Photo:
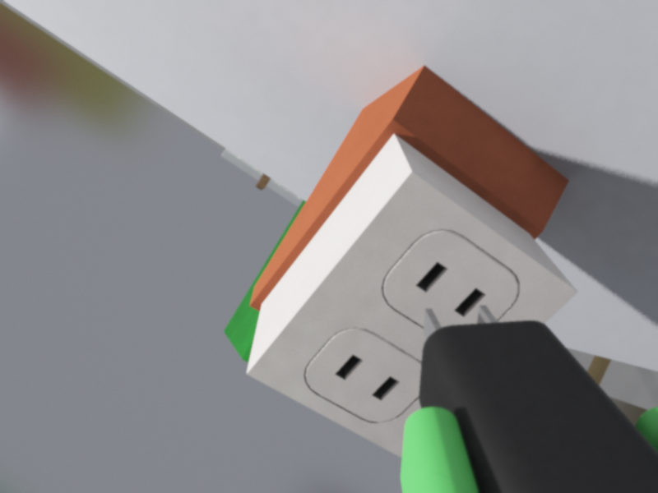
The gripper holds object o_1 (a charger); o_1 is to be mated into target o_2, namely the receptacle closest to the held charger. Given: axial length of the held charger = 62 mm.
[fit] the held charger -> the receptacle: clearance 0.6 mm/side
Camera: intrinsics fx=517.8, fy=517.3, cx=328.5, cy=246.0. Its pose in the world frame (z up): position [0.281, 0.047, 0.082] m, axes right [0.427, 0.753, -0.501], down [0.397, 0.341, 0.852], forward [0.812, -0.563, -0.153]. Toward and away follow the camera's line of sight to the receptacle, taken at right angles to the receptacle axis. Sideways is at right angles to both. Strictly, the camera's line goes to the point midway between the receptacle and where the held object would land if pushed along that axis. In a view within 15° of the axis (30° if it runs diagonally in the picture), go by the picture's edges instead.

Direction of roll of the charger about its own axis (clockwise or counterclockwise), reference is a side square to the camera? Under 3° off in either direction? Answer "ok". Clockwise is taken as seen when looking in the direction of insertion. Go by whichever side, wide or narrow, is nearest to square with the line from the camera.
clockwise
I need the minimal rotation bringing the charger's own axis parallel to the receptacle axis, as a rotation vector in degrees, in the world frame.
[5, 1, 3]
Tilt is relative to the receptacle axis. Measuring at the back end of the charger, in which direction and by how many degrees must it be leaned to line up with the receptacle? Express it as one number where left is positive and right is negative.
+5.8°
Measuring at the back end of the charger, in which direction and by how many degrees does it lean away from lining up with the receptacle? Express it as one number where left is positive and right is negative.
-5.8°
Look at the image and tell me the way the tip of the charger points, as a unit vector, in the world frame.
[0.53, -0.73, -0.44]
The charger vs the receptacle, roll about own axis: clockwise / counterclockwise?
counterclockwise
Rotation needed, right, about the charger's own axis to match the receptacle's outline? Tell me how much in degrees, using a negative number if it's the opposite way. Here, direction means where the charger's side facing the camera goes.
36.0
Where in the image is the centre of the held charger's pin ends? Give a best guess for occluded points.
(453, 317)
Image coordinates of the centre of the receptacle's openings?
(451, 290)
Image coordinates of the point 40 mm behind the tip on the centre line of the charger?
(532, 450)
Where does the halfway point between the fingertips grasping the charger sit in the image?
(536, 446)
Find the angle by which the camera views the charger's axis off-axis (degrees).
37.3°
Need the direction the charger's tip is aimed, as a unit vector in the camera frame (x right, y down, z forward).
[-0.10, -0.41, 0.91]
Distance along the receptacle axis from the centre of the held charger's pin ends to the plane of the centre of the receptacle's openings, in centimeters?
1.2 cm
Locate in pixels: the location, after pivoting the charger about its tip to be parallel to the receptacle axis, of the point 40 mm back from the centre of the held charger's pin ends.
(507, 456)
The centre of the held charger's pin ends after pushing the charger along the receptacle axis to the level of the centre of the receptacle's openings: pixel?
(443, 291)
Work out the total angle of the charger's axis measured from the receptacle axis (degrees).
5.9°
